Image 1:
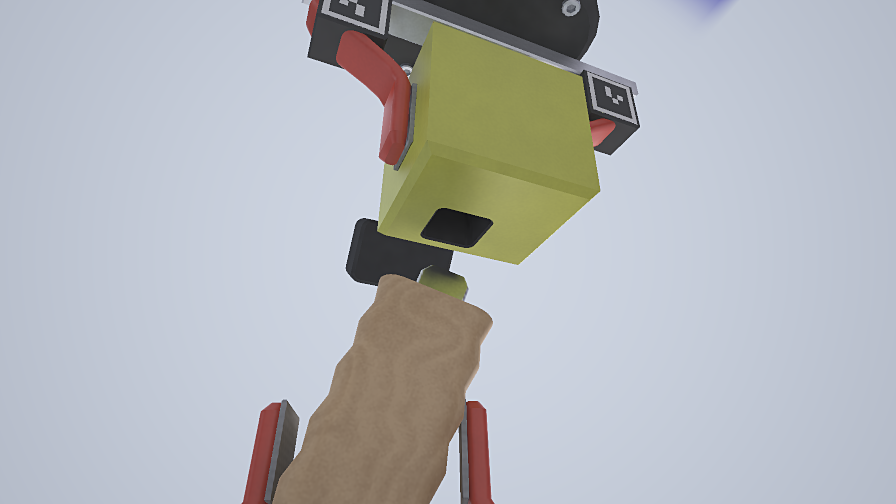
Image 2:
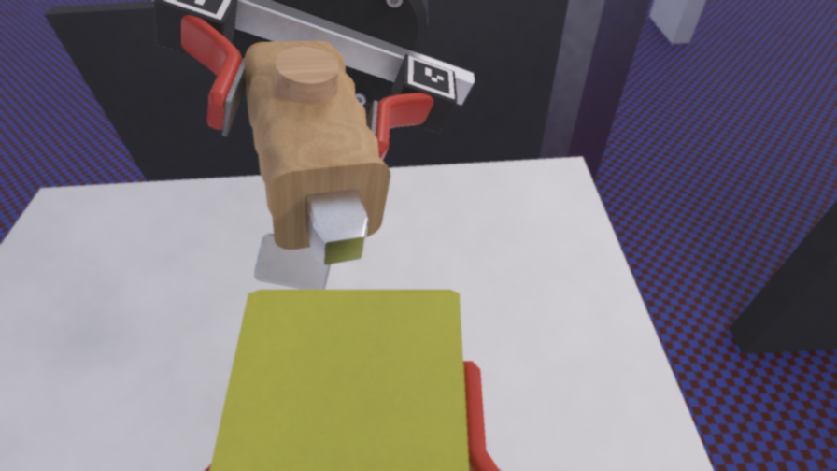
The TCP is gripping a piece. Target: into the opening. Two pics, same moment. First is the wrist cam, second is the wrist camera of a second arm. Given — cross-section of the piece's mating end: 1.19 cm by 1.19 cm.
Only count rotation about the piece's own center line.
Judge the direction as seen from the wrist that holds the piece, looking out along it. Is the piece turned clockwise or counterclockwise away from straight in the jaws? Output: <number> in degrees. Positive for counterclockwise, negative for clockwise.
-12
